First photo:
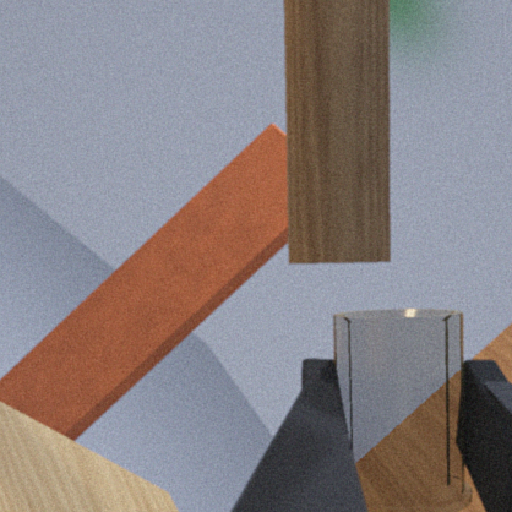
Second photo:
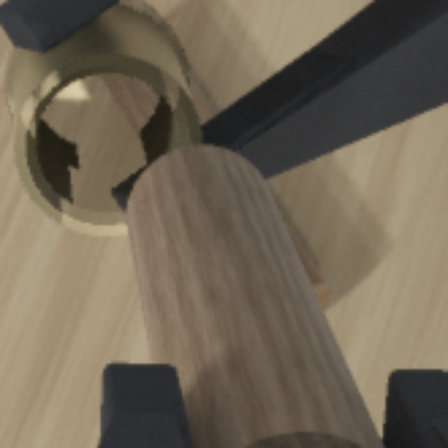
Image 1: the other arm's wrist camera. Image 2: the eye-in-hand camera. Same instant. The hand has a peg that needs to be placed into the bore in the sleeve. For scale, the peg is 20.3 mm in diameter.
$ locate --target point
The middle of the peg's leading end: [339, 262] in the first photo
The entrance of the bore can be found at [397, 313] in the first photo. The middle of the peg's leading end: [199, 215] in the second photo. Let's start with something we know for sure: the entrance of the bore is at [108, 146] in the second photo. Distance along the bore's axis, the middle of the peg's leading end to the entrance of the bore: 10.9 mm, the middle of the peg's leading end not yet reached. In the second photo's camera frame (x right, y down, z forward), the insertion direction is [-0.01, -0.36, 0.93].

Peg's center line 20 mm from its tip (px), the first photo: [338, 160]
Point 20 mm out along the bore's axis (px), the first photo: [395, 216]
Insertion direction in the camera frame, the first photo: [0.03, 0.99, 0.10]
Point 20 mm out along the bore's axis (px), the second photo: [115, 188]
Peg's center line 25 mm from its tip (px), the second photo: [217, 275]
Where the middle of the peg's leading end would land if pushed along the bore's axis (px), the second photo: [192, 192]
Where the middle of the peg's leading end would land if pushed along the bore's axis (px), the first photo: [340, 317]
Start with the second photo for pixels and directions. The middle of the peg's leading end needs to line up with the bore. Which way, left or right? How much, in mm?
10 mm left
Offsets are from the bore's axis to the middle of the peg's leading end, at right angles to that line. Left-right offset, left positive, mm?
-10 mm
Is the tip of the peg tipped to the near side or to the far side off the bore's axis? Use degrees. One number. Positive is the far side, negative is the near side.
1
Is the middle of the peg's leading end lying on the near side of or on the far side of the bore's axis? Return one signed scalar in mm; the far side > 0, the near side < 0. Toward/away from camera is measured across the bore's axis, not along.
10
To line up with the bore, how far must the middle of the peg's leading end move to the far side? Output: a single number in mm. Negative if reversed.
-10
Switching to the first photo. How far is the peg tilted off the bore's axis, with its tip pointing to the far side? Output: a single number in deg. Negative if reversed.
0
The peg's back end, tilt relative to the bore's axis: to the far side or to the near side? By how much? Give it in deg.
0°
